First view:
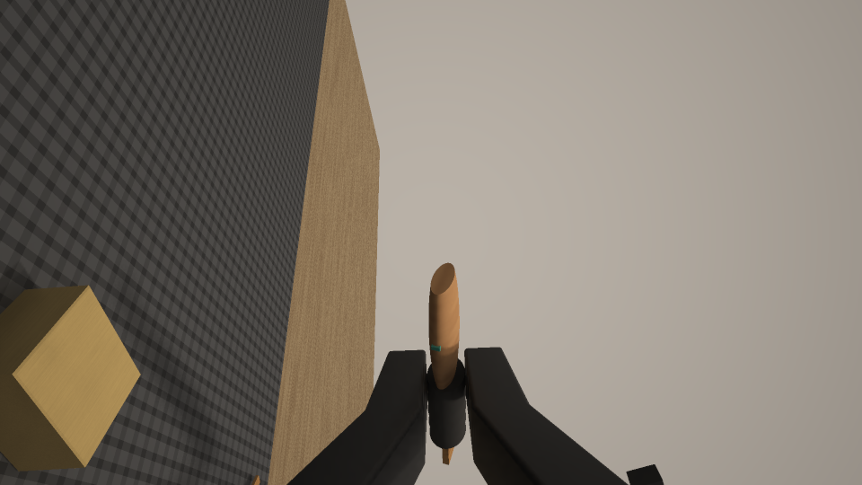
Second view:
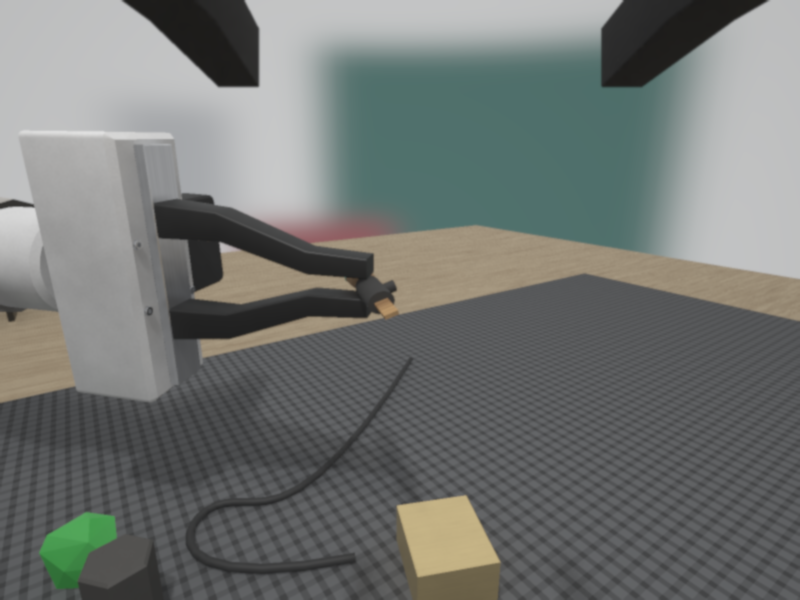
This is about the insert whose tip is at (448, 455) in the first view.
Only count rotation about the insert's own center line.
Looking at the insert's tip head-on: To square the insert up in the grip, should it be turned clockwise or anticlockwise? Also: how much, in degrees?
Clockwise, 18.2 degrees
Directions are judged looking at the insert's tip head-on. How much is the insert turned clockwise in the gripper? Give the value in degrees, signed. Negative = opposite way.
-18.2
